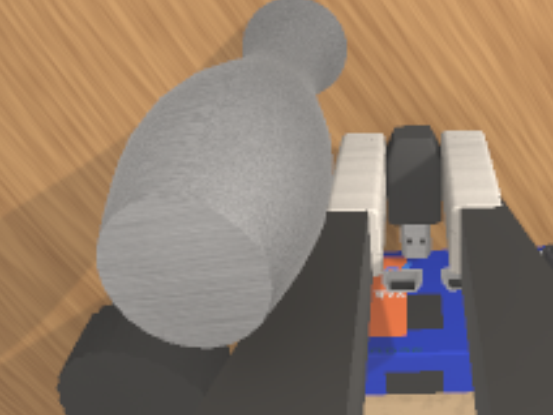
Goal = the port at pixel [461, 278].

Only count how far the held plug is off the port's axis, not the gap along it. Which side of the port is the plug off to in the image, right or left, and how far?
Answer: Left, 12 mm
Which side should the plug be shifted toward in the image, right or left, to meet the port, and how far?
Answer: Right, 12 mm
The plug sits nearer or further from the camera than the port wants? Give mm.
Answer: Further, 10 mm.
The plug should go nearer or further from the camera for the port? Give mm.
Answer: Nearer, 10 mm.
